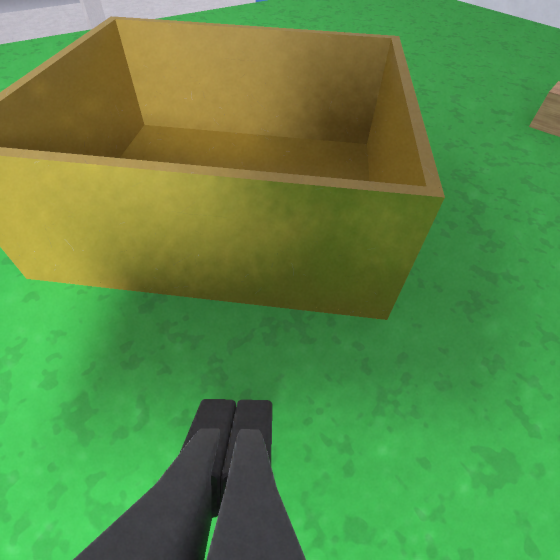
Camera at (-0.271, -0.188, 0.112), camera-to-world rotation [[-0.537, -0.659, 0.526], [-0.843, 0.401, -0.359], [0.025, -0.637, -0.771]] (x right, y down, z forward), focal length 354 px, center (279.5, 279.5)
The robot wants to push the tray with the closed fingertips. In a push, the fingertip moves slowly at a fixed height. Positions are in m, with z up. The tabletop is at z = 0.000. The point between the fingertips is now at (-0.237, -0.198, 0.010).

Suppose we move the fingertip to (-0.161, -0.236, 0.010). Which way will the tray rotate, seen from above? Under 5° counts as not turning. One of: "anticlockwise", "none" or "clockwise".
none

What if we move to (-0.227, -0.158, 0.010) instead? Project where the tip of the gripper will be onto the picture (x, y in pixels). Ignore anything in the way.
(79, 467)

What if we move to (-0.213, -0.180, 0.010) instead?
(145, 380)
